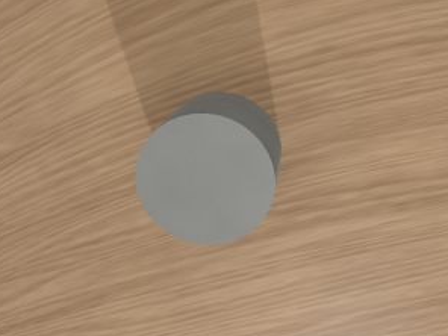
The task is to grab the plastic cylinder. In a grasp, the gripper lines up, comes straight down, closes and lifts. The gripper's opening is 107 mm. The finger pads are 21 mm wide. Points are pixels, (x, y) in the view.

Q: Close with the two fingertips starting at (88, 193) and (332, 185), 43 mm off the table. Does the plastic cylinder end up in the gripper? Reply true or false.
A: false
